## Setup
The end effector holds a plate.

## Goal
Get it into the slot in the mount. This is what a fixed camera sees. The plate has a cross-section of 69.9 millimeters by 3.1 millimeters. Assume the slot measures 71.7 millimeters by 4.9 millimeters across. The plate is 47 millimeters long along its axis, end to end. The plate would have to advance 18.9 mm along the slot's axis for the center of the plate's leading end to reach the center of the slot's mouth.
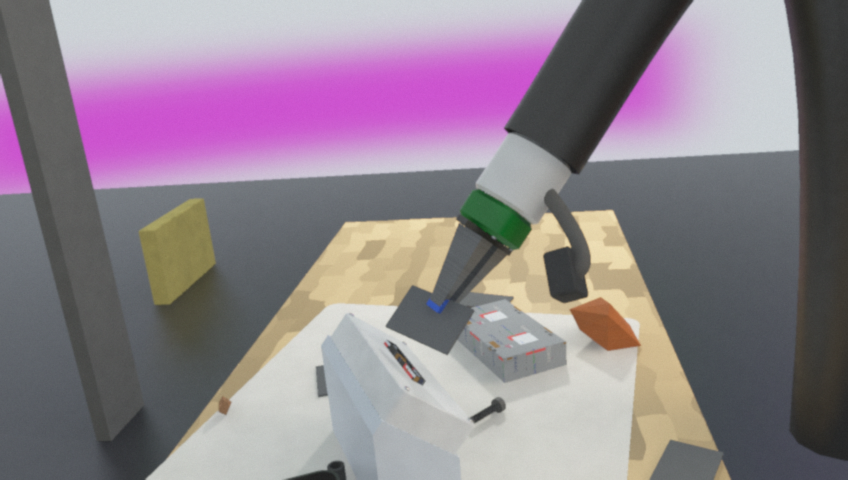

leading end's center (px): [415, 340]
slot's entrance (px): [405, 359]
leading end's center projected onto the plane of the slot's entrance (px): [403, 358]
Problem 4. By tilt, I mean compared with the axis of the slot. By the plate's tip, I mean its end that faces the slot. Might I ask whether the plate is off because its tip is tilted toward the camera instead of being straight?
Yes
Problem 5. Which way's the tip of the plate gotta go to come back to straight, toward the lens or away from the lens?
Away
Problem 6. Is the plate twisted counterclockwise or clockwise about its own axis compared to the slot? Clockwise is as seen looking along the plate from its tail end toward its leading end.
counterclockwise
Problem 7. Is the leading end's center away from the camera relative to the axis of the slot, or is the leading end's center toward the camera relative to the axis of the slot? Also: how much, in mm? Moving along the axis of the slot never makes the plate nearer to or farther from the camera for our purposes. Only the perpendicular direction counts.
Hard to tell from this view: somewhere between 15.0 mm toward and 6.0 mm away. A closer look or another angle would help.
